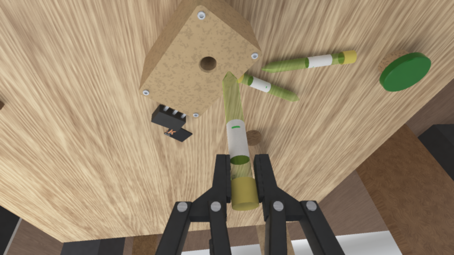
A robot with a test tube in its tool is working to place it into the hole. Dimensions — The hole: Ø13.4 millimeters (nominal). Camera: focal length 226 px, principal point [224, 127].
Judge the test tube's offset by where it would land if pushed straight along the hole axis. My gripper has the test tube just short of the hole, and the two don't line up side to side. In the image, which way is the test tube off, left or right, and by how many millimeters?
Right, 14.7 mm
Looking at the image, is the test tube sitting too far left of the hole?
No
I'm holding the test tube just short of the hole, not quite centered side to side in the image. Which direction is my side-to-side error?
Rightward.
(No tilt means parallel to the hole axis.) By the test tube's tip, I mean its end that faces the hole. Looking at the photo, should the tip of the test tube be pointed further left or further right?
It should be pointed further left.
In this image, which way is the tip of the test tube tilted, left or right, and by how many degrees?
Right, 3 degrees
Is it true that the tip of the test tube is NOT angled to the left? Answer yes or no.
yes
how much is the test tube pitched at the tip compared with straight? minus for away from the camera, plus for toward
+3°
